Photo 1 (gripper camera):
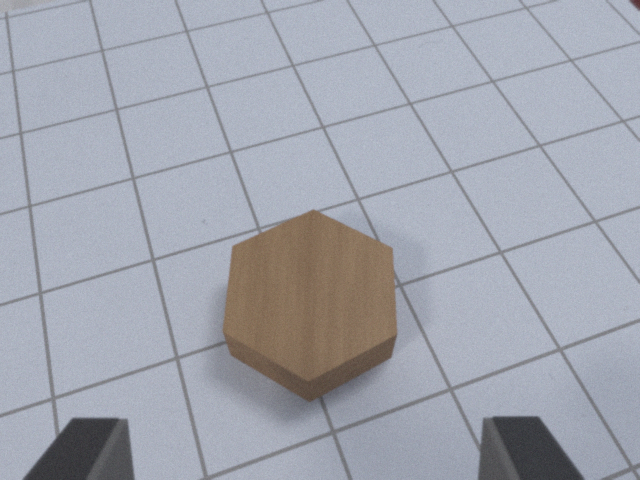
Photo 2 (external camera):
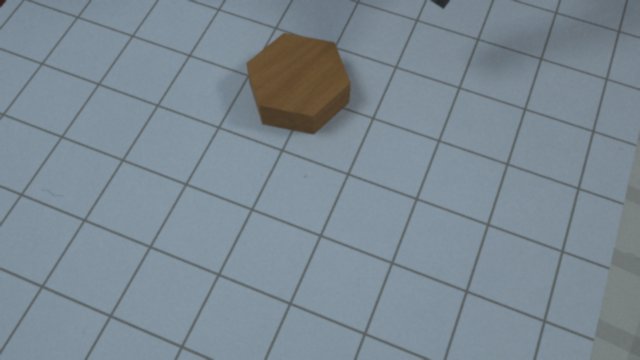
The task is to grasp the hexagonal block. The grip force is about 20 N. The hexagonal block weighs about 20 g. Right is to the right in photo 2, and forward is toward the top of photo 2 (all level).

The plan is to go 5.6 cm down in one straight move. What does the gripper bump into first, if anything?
The table
